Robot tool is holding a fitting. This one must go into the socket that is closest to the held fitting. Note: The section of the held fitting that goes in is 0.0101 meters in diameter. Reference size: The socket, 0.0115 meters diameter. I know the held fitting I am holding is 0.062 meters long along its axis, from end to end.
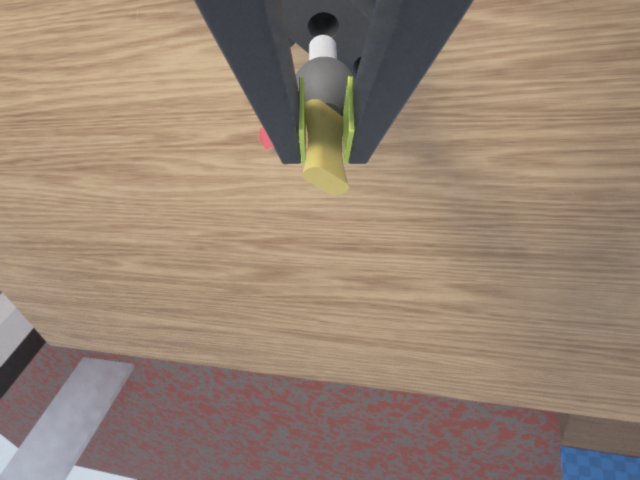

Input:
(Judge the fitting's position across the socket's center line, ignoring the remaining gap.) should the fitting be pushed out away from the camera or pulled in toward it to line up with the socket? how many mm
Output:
pulled in toward the camera, 3.3 mm
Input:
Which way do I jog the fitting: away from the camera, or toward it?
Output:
toward
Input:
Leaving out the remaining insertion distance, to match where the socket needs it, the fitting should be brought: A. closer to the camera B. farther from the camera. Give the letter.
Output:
A
